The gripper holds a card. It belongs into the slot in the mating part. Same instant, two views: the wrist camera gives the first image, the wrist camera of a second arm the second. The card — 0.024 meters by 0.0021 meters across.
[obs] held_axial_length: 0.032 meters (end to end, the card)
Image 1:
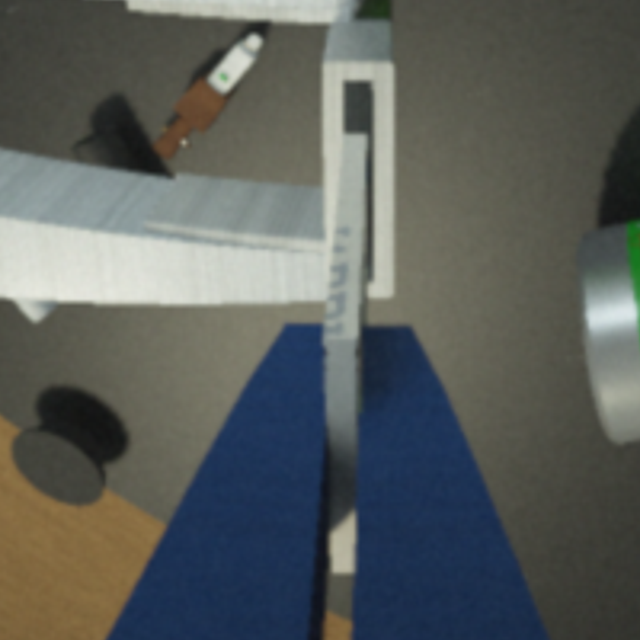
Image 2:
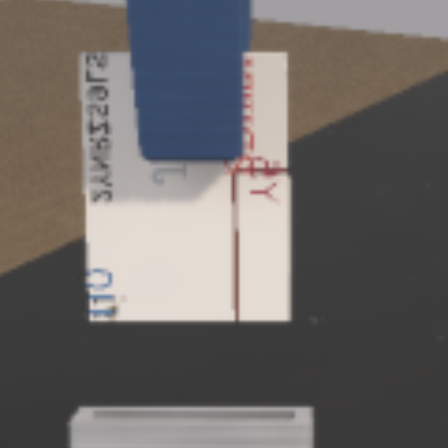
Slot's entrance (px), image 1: (358, 187)
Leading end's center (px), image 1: (355, 243)
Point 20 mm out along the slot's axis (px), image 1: (353, 287)
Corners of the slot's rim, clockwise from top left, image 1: (342, 80), (373, 80), (374, 283), (345, 283)
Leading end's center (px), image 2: (190, 320)
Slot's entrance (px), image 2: (192, 415)
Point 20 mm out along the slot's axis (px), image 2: (188, 255)
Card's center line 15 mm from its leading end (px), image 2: (187, 197)
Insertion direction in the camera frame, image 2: [0.00, 0.98, 0.18]
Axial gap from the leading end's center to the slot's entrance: 12.0 mm
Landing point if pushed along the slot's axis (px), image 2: (192, 415)
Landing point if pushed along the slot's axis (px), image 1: (358, 187)
